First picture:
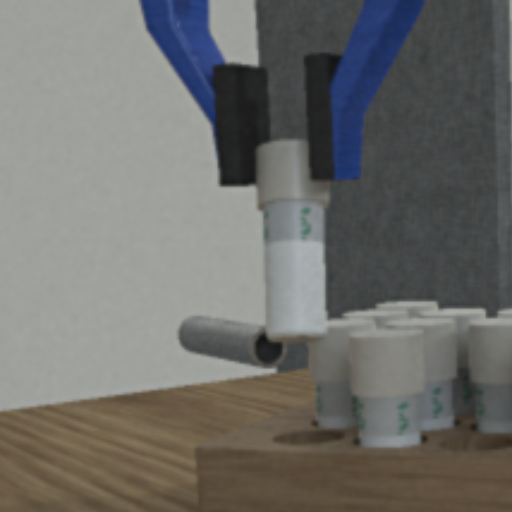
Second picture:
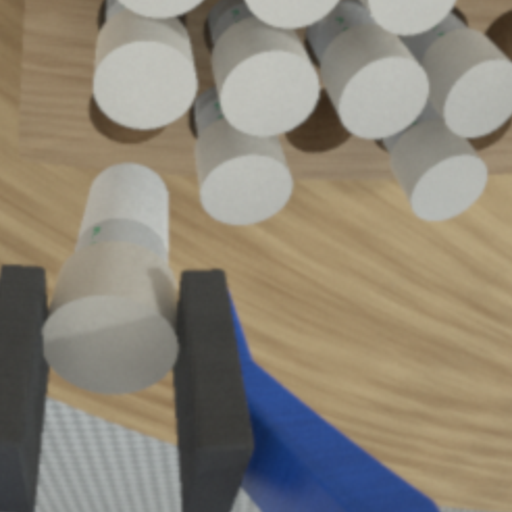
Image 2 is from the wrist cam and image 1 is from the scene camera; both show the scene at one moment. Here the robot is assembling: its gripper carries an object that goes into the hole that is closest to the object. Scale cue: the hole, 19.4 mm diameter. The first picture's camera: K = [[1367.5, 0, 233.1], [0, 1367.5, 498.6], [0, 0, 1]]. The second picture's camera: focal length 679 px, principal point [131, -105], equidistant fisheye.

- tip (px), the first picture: [296, 339]
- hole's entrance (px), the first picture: [308, 437]
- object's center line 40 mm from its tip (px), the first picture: [292, 184]
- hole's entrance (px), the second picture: [130, 110]
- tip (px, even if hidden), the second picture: [128, 195]
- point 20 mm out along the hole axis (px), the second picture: [130, 162]
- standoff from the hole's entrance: 26.4 mm
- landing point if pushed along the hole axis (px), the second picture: [128, 123]
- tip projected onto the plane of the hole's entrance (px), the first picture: [302, 440]
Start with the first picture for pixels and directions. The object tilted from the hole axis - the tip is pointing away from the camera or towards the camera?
towards
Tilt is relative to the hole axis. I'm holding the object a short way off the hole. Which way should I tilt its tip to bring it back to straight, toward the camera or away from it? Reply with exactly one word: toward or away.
away
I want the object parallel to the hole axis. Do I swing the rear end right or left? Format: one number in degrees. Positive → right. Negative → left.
-2
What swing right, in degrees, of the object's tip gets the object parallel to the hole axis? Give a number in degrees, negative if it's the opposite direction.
2
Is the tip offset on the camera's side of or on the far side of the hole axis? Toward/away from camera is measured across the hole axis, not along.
camera's side
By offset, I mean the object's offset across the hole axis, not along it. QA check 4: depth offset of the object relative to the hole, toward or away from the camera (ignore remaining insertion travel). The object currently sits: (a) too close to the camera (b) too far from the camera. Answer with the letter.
a
